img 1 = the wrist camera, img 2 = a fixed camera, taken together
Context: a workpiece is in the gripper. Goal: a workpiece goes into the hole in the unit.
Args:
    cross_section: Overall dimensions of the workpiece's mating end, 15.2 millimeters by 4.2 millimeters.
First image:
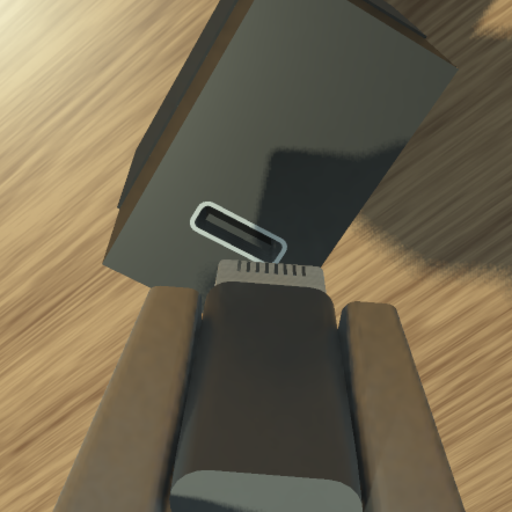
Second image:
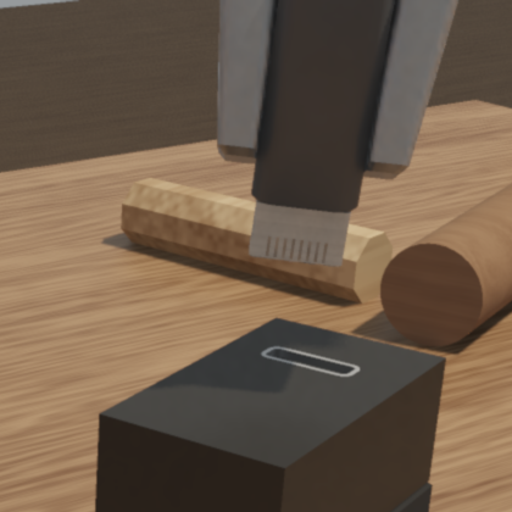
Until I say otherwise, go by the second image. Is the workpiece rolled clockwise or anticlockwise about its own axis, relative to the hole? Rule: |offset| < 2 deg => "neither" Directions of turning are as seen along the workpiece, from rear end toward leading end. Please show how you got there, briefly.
Across its leading end, its midline runs from (248, 252) to (341, 263)
Matched to the hole, that would run from (254, 245) to (336, 270)
So it's rolled about 26° anticlockwise
So: Anticlockwise
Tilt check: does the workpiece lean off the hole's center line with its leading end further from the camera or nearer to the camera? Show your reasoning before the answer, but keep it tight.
If it were straight, the workpiece would be seen about 73° from end-on
It's seen about 69° from end-on
Its rear end leans 73 - 69 = 4° nearer to the camera, so its leading end points further from the camera
So: Further
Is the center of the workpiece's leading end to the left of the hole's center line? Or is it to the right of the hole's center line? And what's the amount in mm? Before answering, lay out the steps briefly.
Leading end at (294, 257), hole at (310, 361)
Gap along the axis ≈ 19.1 mm
Pushed straight in, it lands at (284, 365)
Its miss has a component of 24.8 px to the left
Scale that way ≈ 5.97 px/mm
Offset = 24.8 / 5.97 = 4.2 mm
So: Left, 4.2 mm
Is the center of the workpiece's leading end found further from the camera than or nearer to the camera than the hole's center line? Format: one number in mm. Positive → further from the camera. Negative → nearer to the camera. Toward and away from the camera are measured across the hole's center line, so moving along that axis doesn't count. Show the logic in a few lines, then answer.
The second image: leading end at (294, 257), hole at (310, 361)
The first image: leading end at (270, 275), hole at (238, 234)
Let g be the gap along the axis, d the offset away from the second image's camera, and s the offset to the right in the second image
s ≈ -4.1 mm
In the second image it looks 16.8 mm out along the axis: 0.94 g + 0.35 d = 16.8
In the first image it looks 6.0 mm out along the axis: 0.43 g + 0.9 d - 0.09 s = 6.0
Solving: g = 18.9 mm, d = -2.8 mm
So: -2.8
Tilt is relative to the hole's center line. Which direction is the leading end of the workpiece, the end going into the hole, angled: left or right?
left
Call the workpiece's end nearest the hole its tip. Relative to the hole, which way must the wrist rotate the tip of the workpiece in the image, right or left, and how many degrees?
Right, 4 degrees
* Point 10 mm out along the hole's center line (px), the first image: (239, 262)
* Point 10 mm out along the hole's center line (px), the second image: (315, 306)
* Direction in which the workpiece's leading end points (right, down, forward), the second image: [-0.05, 0.87, 0.48]
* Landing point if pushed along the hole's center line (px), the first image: (264, 220)
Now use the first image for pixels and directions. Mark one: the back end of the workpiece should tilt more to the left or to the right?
right
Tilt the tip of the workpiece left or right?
Left
